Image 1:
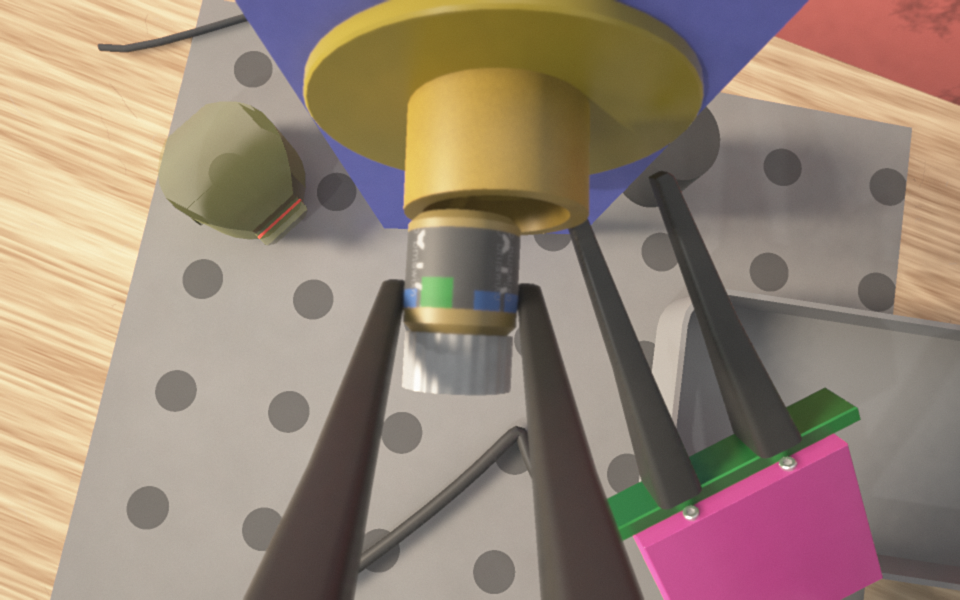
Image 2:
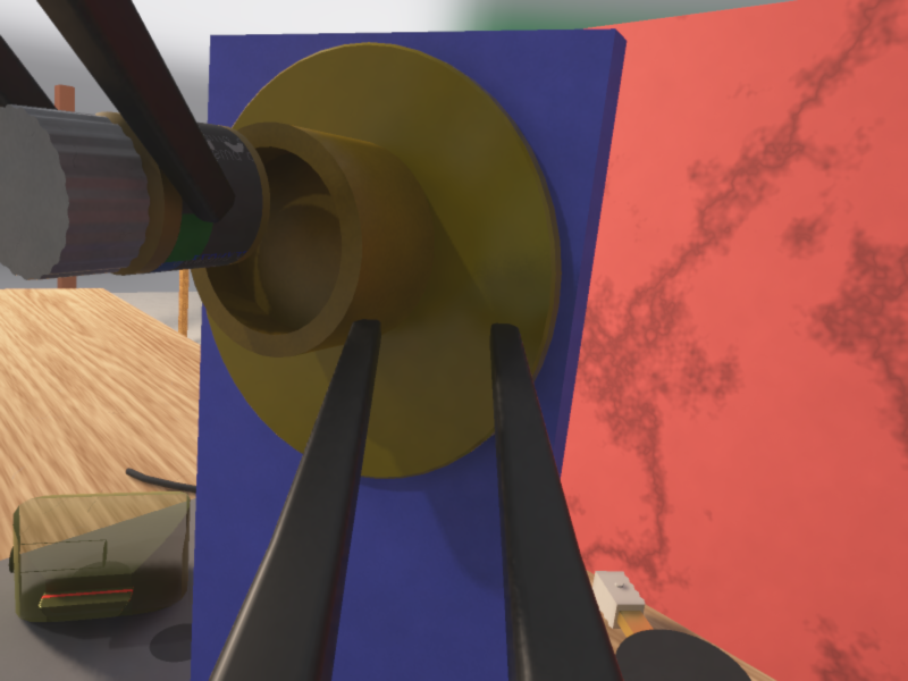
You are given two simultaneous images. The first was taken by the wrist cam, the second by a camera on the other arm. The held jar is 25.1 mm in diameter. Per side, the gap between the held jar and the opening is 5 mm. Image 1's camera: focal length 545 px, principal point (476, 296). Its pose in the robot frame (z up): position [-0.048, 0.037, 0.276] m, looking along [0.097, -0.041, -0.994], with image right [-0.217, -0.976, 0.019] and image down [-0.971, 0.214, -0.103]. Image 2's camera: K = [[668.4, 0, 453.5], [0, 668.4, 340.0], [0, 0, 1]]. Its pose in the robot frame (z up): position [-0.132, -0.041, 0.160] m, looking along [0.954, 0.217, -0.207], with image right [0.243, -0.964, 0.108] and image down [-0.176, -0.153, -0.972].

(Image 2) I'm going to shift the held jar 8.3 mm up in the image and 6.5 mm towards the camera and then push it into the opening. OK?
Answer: No. That move goes the wrong way. Tilt the held jar's back end 3° up in the image, pivoting on its leading end. Shift the held jar 8.3 mm down in the image and 6.5 mm towards the camera. Then push it straight in.

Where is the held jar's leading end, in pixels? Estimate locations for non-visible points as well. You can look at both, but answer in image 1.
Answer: (465, 219)

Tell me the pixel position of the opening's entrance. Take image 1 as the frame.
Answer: (495, 216)

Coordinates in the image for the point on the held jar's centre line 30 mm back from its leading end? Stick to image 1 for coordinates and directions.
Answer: (458, 354)

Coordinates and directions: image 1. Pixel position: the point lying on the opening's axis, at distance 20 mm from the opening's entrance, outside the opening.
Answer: (493, 299)

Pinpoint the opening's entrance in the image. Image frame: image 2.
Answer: (267, 242)

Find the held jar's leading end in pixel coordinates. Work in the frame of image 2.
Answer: (228, 196)

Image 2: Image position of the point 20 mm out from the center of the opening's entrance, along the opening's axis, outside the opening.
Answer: (178, 243)

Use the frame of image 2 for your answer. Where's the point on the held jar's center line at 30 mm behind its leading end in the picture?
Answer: (70, 195)

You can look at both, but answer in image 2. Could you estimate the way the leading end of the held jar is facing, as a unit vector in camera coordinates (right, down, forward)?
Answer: [0.50, -0.18, 0.85]

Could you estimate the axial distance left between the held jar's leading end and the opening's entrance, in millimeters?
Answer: 3.0 mm

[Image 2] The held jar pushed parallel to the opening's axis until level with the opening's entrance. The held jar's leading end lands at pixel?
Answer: (240, 197)

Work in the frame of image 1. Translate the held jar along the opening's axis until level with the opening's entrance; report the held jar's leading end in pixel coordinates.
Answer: (465, 206)

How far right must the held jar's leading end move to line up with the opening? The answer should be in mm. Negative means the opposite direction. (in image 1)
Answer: +7.0
